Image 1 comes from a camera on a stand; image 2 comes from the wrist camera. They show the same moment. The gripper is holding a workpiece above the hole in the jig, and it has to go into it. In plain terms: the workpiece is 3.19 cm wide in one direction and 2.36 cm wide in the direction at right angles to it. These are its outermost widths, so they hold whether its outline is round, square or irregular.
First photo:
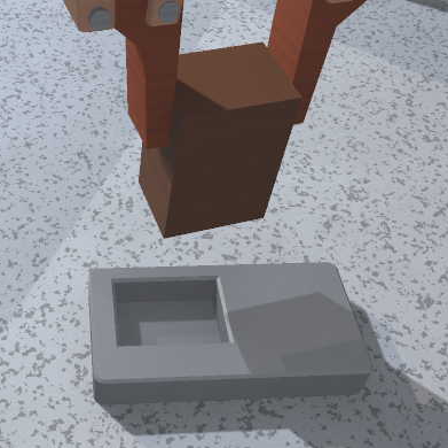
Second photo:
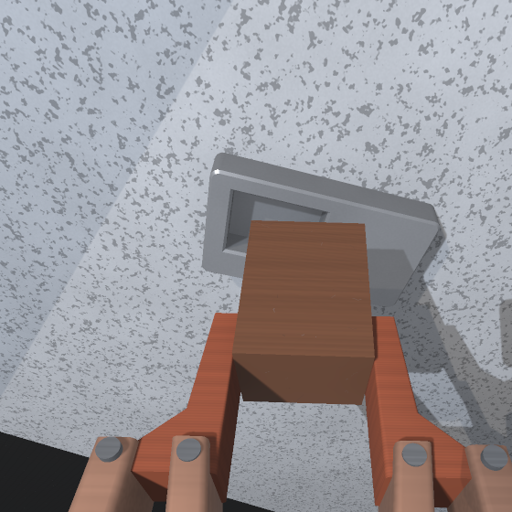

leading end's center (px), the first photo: (200, 199)
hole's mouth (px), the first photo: (170, 309)
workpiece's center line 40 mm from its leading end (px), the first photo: (221, 92)
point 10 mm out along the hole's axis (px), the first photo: (173, 288)
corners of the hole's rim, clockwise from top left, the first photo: (114, 280), (216, 277), (230, 340), (119, 344)
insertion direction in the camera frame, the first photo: [-0.03, 0.67, 0.74]
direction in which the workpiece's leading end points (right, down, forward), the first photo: [-0.05, 0.60, 0.80]
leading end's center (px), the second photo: (307, 253)
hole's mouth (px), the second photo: (274, 233)
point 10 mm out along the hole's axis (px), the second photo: (272, 250)
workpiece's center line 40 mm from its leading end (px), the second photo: (303, 365)
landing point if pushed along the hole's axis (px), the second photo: (308, 197)
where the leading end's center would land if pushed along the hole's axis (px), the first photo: (189, 267)
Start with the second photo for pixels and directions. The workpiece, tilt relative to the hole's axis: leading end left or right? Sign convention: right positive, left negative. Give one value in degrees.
0
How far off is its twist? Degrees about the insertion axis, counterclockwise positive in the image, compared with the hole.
+13
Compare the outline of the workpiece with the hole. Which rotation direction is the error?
Counterclockwise
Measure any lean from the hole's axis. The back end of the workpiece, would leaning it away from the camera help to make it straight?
No
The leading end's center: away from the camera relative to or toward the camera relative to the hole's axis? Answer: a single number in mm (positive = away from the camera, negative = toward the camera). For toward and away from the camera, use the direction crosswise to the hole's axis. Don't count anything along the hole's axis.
-16.1
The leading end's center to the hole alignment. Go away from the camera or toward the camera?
away
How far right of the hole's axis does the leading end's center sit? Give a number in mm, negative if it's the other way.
11.4
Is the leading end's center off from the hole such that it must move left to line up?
yes
